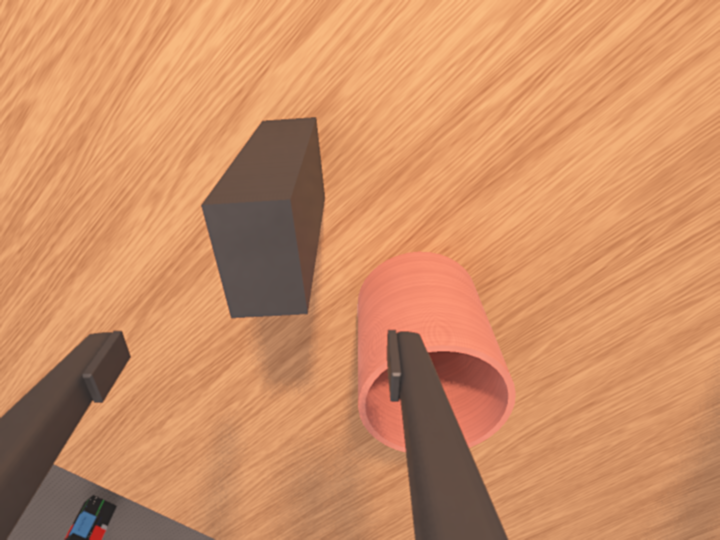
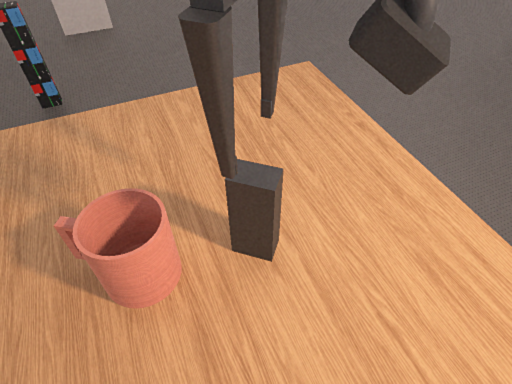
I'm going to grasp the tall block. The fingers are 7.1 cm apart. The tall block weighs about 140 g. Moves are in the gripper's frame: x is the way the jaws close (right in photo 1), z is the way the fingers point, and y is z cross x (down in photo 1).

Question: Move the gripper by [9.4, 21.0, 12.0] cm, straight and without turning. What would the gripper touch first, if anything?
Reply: The mug

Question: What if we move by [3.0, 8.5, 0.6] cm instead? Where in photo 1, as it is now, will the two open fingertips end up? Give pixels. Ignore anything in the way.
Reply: [270, 502] and [455, 500]

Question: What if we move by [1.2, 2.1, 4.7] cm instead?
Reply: [224, 306] and [408, 305]

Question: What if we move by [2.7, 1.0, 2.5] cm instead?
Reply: [248, 317] and [462, 316]

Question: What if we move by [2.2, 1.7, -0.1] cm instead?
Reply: [218, 389] and [461, 388]
